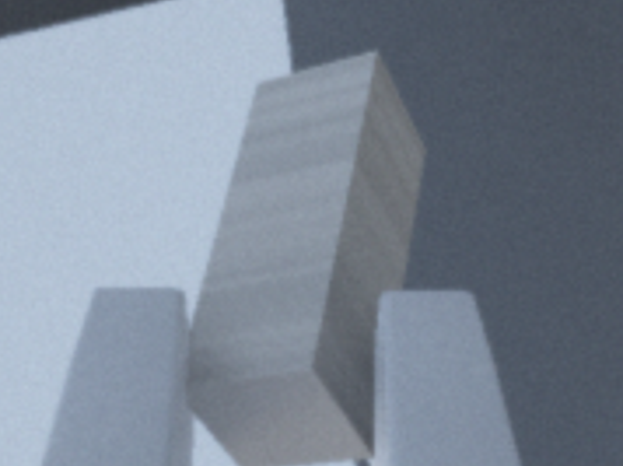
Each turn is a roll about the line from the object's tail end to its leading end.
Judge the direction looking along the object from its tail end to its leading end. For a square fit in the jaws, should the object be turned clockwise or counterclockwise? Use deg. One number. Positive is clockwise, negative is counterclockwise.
26.5
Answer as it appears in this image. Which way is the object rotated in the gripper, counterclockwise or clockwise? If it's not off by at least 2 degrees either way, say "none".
counterclockwise
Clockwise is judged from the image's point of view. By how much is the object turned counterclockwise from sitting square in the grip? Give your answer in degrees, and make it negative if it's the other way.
26.5
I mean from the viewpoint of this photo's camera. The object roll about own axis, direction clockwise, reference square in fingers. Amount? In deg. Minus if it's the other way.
-26.5
